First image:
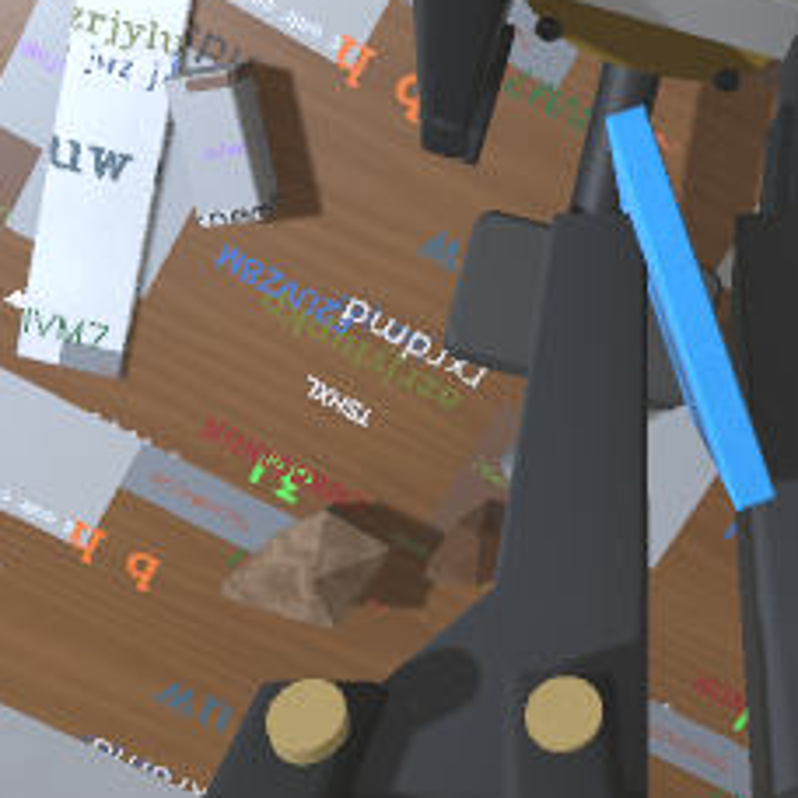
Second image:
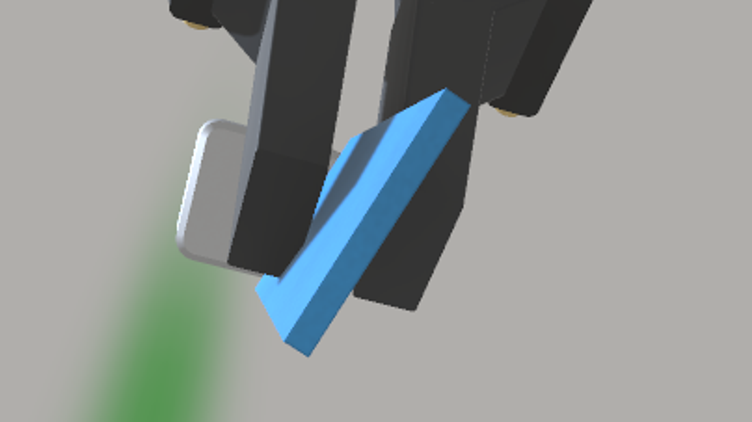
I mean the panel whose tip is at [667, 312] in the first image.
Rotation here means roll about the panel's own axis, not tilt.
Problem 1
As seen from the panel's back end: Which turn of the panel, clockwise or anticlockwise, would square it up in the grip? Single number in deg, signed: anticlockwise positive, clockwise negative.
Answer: -19
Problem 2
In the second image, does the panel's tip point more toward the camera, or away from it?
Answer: toward
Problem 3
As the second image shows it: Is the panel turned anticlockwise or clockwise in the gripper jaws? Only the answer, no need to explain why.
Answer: clockwise
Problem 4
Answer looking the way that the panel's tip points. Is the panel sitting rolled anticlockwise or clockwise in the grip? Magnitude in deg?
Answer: 19° anticlockwise
